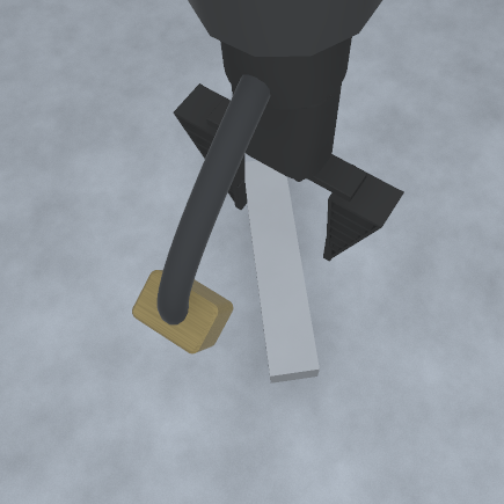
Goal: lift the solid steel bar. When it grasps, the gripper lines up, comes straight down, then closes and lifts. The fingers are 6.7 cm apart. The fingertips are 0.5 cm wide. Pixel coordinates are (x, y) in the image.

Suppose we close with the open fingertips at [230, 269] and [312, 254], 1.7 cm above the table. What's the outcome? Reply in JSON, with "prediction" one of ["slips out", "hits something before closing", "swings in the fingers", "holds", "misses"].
{"prediction": "holds"}
